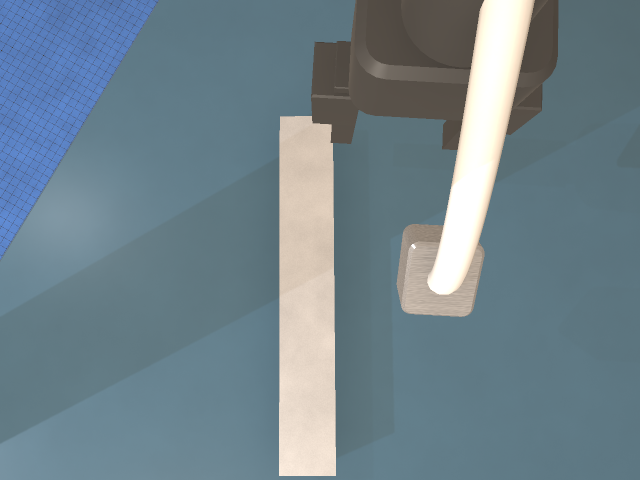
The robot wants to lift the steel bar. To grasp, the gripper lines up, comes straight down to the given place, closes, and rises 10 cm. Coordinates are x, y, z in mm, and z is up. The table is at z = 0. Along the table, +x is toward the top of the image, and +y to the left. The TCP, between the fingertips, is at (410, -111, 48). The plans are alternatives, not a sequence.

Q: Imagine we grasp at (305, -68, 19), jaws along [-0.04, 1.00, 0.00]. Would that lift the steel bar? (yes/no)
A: no

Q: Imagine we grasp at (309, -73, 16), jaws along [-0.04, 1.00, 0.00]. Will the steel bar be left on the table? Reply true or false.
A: true

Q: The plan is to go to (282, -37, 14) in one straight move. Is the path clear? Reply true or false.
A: false

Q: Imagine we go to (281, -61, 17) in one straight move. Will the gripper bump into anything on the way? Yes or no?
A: Yes
